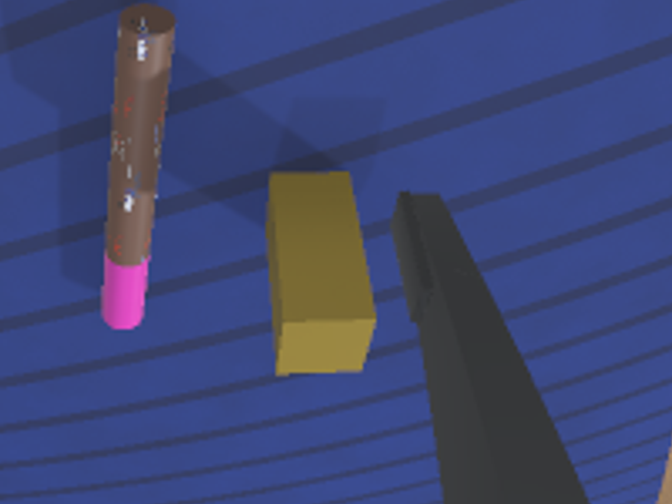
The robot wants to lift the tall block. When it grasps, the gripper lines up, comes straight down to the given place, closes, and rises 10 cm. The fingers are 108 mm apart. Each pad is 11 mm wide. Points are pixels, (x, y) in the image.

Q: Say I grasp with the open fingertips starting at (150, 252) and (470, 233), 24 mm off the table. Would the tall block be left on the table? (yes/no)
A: no
